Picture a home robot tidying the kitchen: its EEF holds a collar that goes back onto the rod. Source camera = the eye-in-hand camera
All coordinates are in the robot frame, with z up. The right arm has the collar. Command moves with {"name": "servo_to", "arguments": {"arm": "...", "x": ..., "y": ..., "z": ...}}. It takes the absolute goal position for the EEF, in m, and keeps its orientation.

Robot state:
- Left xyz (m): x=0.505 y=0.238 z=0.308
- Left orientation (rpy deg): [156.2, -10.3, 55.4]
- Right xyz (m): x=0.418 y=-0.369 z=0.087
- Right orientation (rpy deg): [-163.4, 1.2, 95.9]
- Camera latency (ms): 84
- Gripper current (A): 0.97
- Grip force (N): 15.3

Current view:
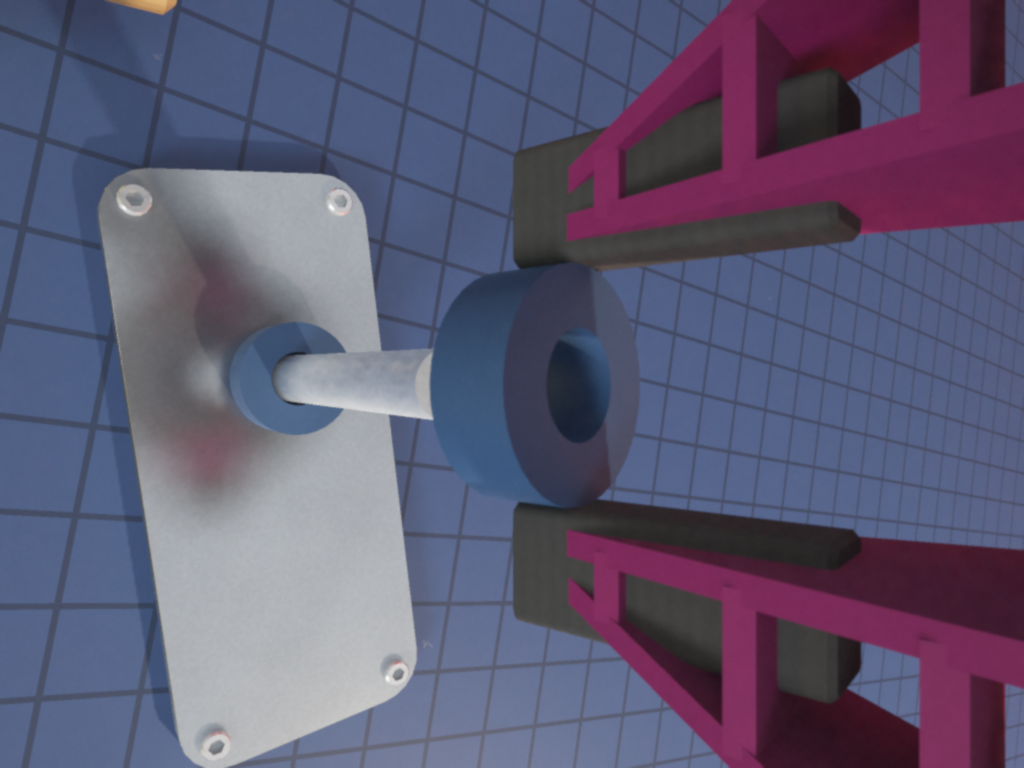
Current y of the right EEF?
-0.369
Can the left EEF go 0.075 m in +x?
{"name": "servo_to", "arguments": {"arm": "left", "x": 0.580, "y": 0.238, "z": 0.308}}
